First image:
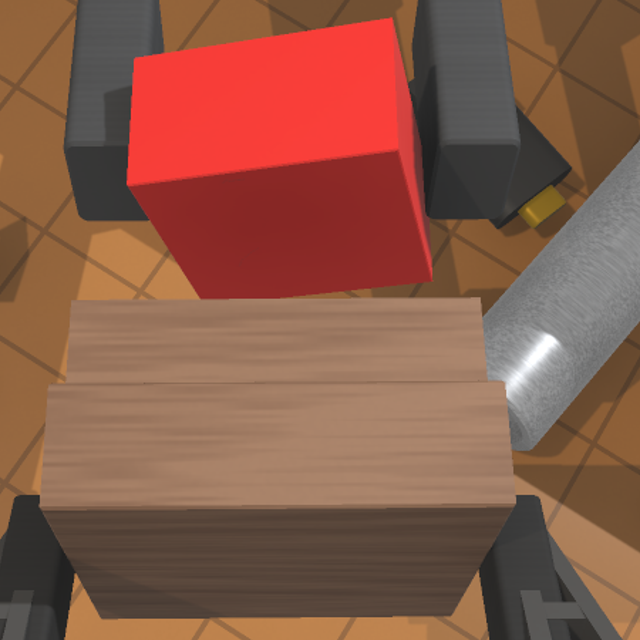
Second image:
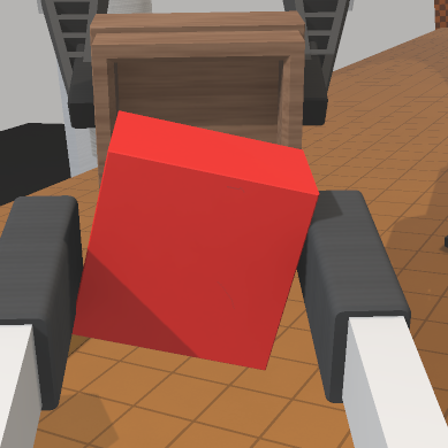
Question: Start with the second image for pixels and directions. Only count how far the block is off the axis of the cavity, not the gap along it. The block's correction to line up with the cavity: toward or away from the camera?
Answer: Toward
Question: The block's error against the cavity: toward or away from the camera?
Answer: Away
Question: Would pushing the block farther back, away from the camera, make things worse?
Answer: Yes
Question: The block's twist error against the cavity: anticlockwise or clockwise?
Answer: The twist error is clockwise.
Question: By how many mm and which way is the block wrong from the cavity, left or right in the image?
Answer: 2 mm left
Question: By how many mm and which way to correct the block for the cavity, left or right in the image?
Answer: 2 mm right
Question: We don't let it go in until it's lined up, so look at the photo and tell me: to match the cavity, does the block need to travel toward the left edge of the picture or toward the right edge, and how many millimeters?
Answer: Toward the right edge, 2 mm
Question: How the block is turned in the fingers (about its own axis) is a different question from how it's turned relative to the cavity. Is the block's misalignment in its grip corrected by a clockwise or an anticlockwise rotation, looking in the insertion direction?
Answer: Anticlockwise
